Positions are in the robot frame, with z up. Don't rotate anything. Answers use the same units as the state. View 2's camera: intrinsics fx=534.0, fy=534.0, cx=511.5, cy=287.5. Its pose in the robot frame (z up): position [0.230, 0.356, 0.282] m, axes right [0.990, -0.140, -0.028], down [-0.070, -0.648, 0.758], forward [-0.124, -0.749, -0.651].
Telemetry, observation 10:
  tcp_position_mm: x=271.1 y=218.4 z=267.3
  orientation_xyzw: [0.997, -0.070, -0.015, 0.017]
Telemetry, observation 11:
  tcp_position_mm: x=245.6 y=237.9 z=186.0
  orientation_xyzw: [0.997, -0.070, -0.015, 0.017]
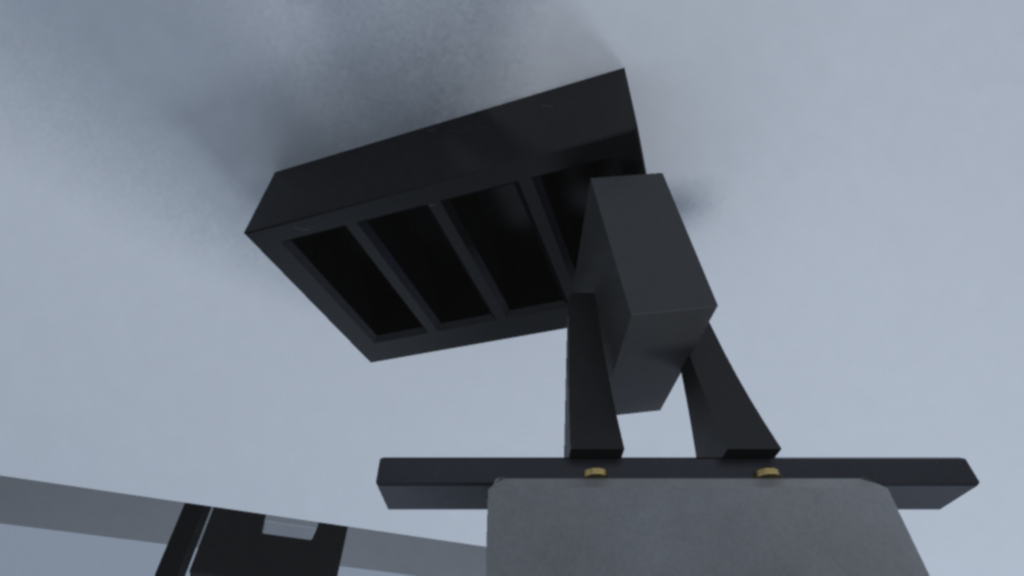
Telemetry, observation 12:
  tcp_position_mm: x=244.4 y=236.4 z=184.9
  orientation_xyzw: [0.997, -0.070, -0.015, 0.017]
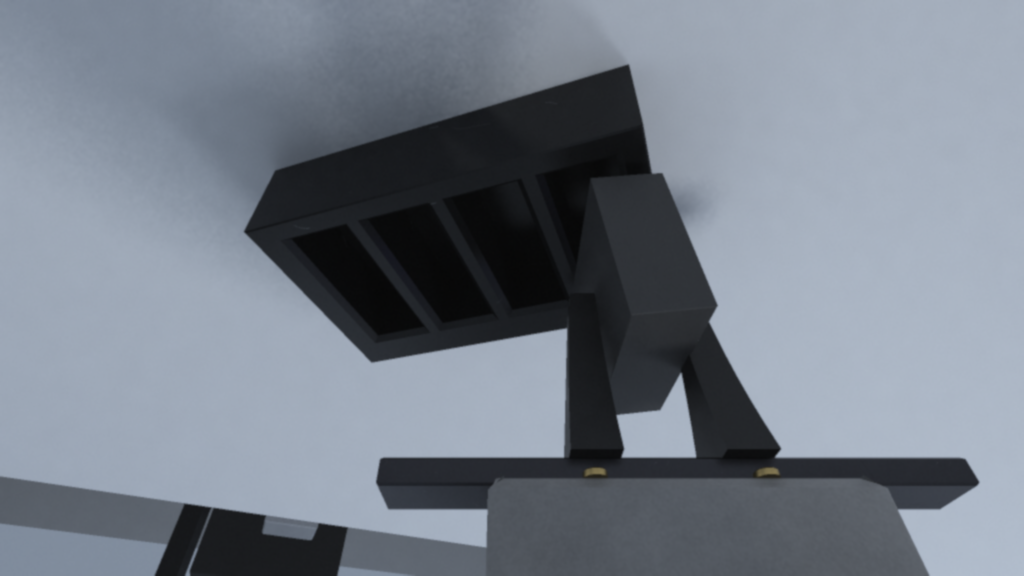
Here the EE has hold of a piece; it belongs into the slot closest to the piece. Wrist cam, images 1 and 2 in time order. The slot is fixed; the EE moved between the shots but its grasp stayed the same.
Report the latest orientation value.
[0.997, -0.070, -0.015, 0.017]
